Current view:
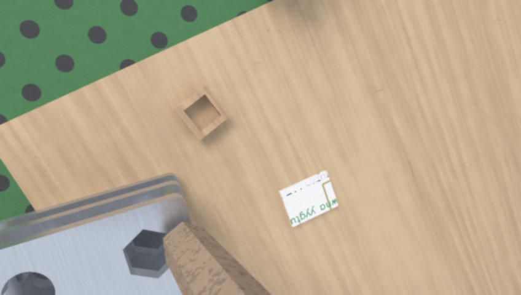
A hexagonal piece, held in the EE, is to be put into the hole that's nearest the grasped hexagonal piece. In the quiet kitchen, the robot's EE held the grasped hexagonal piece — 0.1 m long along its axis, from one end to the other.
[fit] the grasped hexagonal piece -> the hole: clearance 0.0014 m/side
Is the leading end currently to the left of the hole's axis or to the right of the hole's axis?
right
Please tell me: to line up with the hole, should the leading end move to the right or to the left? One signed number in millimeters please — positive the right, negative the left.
-14.0
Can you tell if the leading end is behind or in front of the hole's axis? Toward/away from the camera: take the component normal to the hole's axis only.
in front
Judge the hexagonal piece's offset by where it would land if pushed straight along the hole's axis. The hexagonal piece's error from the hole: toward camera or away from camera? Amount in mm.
Toward camera, 4.4 mm.
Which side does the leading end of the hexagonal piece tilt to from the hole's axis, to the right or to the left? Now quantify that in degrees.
7 degrees left
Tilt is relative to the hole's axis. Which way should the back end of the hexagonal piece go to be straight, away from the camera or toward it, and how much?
Away from the camera, 4 degrees.
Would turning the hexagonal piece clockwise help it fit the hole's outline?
No.
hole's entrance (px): (150, 254)
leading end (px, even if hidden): (184, 243)
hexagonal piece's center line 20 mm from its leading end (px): (196, 259)
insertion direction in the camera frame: [-0.27, -0.13, 0.95]
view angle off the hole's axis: 23 degrees
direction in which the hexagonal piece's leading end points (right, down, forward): [-0.39, -0.06, 0.92]
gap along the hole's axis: 5.8 mm
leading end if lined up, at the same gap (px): (150, 260)
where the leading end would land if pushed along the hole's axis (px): (183, 238)
